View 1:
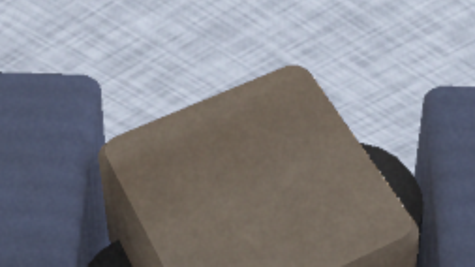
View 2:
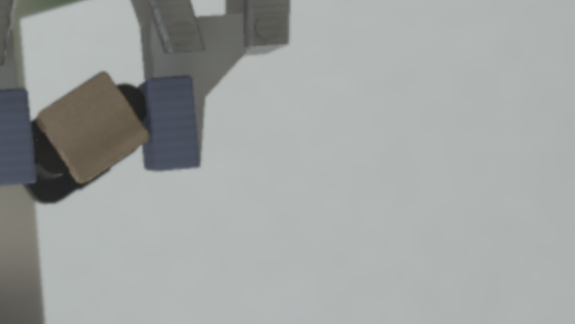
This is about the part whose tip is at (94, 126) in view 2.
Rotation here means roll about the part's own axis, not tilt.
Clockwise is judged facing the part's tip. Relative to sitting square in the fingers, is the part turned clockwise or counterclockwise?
Counterclockwise

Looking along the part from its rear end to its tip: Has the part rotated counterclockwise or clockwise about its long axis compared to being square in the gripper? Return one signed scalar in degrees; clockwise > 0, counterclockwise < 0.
29

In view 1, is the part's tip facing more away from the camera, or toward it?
Toward

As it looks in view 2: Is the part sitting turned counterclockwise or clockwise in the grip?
Counterclockwise
